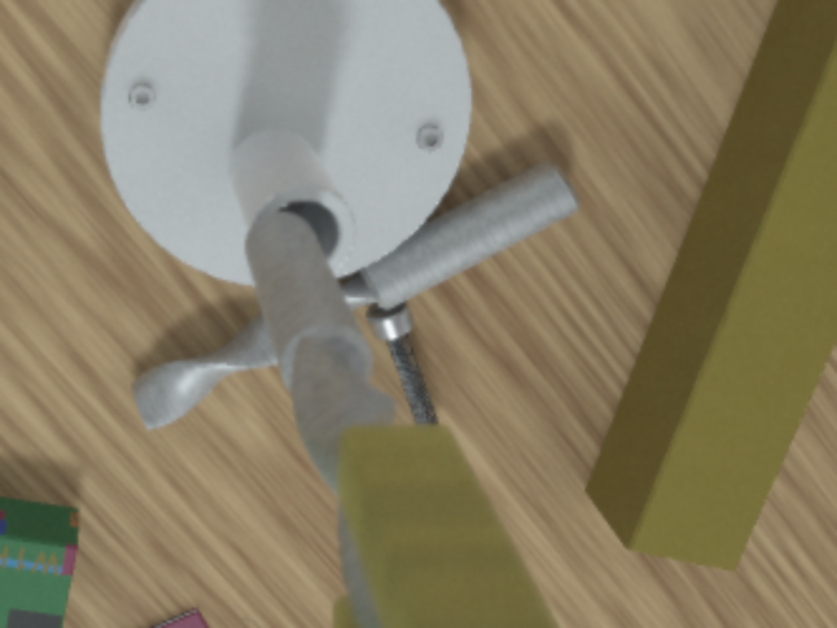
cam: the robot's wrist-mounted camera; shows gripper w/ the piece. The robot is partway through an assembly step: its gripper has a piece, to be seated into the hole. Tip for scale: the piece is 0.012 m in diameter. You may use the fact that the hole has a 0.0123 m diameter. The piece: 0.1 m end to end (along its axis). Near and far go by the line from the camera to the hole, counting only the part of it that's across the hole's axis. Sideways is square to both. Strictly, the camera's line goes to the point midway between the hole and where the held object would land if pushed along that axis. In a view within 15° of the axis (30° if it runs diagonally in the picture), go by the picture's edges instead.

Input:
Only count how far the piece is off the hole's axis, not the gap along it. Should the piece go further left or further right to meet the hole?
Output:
right
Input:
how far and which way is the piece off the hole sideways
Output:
4.3 mm left
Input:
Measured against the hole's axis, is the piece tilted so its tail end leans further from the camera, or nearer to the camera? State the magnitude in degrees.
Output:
1° nearer
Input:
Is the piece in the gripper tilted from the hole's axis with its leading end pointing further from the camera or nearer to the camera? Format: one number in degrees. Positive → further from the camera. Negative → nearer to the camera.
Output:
1
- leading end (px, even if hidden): (279, 243)
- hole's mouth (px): (303, 235)
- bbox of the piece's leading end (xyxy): [250, 216, 307, 269]
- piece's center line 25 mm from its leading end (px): (303, 305)
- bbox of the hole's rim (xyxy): [267, 200, 340, 268]
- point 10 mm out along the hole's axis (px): (314, 258)
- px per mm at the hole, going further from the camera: 5.5
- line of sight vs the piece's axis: 23°
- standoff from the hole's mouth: 1.3 mm
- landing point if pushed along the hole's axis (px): (278, 240)
